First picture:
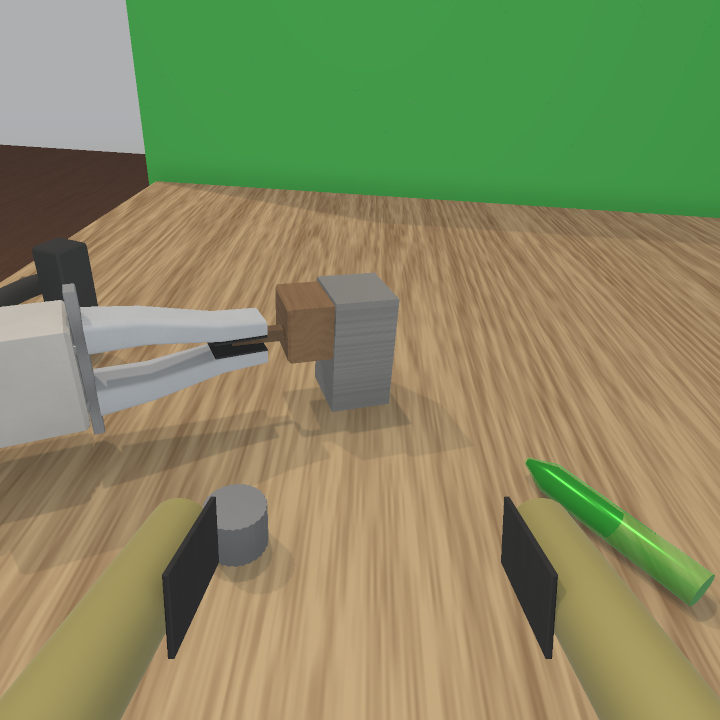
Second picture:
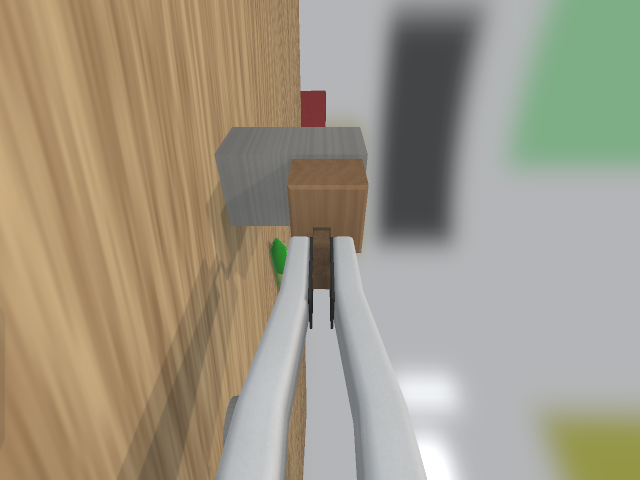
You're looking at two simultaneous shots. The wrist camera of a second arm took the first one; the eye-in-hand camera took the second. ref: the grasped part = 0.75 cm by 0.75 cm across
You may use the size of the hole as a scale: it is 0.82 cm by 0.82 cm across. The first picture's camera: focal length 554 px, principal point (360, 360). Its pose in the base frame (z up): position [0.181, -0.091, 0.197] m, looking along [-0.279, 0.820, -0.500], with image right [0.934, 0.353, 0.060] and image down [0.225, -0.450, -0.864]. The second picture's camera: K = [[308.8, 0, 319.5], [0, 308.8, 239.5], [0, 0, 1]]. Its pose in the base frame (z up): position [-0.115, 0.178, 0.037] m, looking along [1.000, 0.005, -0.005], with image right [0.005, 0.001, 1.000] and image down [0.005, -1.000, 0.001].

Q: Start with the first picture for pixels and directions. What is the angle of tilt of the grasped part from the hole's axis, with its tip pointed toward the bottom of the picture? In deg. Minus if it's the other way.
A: 0
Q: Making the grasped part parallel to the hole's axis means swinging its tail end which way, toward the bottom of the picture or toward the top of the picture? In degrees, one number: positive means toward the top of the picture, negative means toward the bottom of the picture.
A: 0
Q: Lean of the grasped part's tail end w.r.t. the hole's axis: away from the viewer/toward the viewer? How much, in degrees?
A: 0 degrees
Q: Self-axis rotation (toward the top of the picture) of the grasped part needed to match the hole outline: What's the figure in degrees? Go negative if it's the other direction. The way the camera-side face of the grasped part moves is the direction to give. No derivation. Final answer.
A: 0
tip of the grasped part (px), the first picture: (281, 332)
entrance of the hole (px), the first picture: (283, 332)
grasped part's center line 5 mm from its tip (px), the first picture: (273, 333)
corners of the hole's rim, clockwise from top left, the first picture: (282, 323), (285, 329), (285, 341), (282, 335)
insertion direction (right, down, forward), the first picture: [0.95, -0.11, 0.30]
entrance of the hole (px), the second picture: (321, 235)
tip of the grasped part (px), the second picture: (321, 236)
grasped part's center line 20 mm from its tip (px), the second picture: (321, 264)
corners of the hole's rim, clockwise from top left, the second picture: (313, 228), (330, 228), (329, 241), (313, 241)
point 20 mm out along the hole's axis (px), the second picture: (321, 262)
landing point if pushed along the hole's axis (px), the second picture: (321, 235)
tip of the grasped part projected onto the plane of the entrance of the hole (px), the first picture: (283, 332)
